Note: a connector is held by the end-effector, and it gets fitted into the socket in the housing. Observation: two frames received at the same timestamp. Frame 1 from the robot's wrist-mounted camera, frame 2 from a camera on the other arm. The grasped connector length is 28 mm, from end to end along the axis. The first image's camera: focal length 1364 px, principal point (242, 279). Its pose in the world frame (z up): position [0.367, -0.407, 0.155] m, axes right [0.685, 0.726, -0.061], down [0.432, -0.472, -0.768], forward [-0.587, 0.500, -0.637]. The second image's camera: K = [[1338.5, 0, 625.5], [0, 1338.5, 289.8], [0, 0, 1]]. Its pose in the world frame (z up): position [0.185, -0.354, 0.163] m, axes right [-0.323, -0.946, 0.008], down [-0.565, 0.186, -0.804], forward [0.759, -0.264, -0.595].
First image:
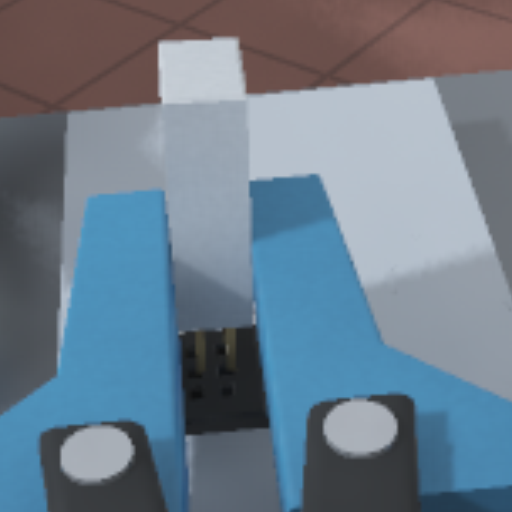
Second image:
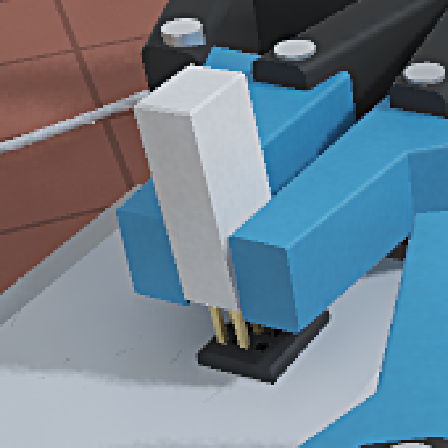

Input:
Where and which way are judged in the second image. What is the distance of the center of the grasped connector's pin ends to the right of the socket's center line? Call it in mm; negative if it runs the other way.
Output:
-1
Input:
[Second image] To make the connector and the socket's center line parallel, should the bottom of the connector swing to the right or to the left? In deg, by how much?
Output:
2° left
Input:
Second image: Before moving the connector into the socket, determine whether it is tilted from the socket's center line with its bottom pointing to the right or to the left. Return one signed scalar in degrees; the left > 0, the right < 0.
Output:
-2
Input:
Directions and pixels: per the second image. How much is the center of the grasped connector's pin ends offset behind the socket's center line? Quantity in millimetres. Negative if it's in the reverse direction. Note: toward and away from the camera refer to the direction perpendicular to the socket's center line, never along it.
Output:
-1
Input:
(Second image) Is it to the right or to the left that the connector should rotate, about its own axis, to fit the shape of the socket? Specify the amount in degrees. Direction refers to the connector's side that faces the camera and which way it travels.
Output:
0°
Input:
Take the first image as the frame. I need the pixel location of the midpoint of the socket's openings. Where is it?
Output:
(210, 370)
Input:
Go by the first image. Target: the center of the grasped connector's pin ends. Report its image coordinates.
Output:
(214, 347)
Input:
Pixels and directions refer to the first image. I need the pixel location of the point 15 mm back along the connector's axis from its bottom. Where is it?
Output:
(207, 207)
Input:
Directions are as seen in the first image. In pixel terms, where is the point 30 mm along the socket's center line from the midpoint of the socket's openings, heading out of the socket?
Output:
(177, 66)
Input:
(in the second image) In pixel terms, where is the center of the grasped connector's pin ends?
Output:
(248, 328)
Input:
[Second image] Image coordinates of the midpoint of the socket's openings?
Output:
(263, 328)
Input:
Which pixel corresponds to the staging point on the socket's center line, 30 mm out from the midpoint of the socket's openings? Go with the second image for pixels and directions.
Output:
(213, 70)
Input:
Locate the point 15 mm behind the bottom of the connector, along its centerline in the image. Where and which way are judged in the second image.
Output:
(218, 205)
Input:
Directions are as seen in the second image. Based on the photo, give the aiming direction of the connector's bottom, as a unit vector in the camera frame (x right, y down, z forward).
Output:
[0.03, 0.81, 0.59]
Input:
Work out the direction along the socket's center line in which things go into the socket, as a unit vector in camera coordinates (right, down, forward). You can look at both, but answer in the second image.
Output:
[-0.01, 0.80, 0.59]
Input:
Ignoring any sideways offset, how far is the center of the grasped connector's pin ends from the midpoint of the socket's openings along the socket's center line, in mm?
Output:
1 mm
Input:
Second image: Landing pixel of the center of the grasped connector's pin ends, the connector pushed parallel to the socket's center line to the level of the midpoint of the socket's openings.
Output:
(249, 337)
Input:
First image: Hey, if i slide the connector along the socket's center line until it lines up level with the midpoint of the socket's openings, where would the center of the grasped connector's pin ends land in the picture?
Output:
(215, 357)
